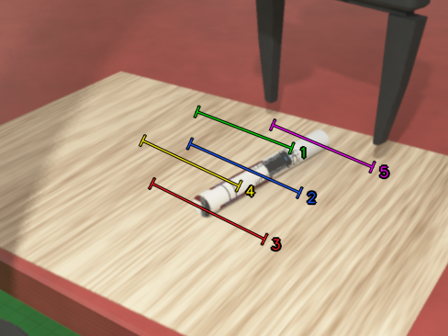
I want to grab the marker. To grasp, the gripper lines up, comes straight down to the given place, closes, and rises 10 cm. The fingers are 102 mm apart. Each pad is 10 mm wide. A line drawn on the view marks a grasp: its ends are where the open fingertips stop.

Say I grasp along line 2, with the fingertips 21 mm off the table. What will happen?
The fingers miss it, and close on air.
